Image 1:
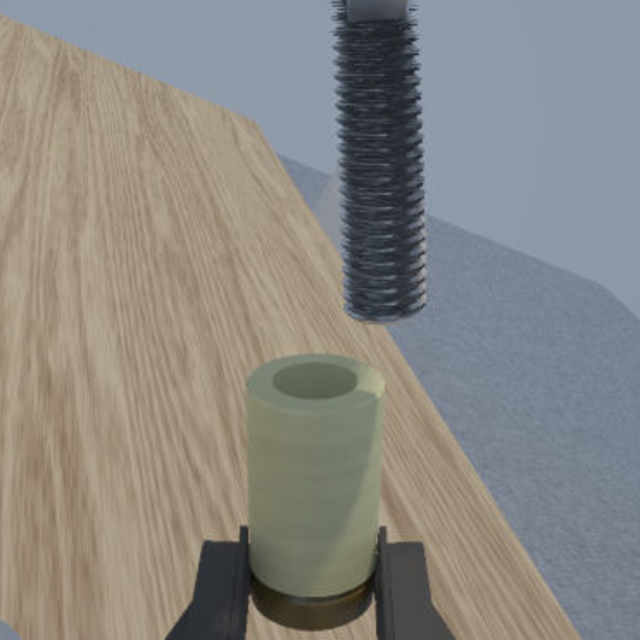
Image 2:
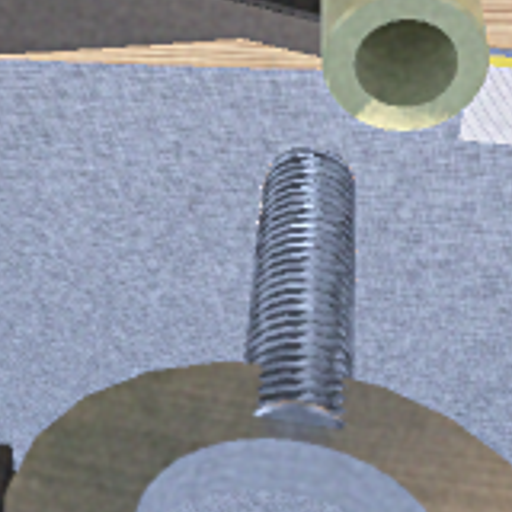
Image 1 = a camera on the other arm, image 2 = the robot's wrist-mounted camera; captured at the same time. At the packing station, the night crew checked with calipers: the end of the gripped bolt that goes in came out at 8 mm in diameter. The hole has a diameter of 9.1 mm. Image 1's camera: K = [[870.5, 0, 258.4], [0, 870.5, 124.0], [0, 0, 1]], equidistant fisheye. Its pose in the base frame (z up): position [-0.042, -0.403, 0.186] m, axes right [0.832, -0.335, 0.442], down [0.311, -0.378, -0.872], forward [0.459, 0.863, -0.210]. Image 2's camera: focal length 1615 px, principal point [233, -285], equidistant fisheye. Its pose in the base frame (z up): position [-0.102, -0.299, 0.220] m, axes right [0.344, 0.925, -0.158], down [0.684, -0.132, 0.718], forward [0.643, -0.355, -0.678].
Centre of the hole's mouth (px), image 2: [406, 63]
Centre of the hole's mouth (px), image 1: [315, 380]
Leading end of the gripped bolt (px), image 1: [384, 309]
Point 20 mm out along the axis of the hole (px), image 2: [417, 201]
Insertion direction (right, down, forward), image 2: [0.05, -0.34, 0.94]
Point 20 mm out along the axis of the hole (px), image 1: [315, 196]
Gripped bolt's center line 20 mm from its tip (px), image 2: [300, 333]
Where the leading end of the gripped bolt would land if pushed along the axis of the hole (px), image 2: [310, 112]
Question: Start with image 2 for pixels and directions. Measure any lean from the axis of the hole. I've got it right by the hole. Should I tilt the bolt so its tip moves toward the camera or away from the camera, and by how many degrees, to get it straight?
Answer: Tip toward the camera, 3.1°
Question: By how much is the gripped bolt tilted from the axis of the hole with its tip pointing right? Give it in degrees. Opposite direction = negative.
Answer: +1.2
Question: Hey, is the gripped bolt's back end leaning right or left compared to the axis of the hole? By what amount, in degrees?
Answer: 1.2 degrees left
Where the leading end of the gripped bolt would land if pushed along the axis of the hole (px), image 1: [381, 411]
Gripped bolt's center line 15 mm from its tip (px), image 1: [380, 153]
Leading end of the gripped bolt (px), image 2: [309, 184]
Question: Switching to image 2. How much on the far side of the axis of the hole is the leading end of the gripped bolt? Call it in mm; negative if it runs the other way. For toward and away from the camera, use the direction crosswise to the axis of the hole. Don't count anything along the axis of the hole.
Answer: +4.7
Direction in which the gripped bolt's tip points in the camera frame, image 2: [0.07, -0.29, 0.96]
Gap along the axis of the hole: 10.9 mm
